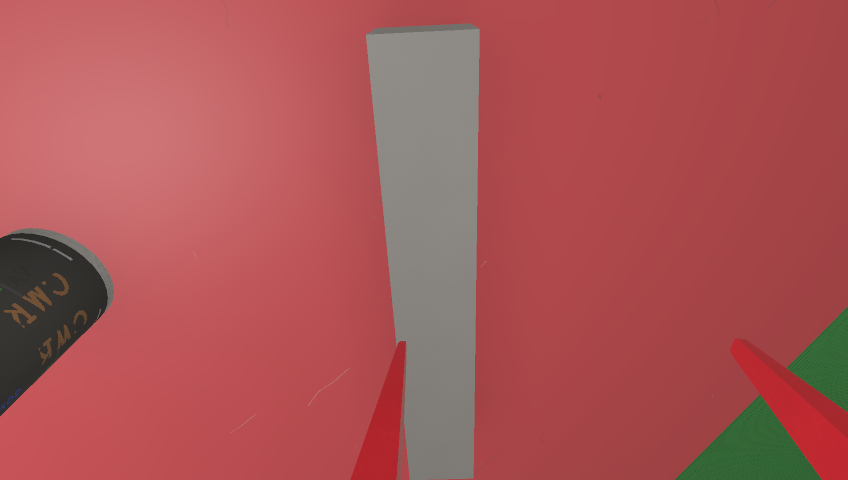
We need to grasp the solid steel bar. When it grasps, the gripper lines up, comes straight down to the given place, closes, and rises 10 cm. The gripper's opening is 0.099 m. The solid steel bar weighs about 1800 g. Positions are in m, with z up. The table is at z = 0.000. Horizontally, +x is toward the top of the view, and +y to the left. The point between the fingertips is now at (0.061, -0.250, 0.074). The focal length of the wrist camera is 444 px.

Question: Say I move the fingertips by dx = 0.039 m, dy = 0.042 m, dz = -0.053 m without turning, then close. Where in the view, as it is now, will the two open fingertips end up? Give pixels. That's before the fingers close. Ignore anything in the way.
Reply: (295, 166) and (565, 163)

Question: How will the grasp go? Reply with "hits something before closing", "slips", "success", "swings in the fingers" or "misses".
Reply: swings in the fingers

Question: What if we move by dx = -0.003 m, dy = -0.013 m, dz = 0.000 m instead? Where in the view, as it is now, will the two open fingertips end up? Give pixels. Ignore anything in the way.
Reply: (448, 353) and (772, 350)
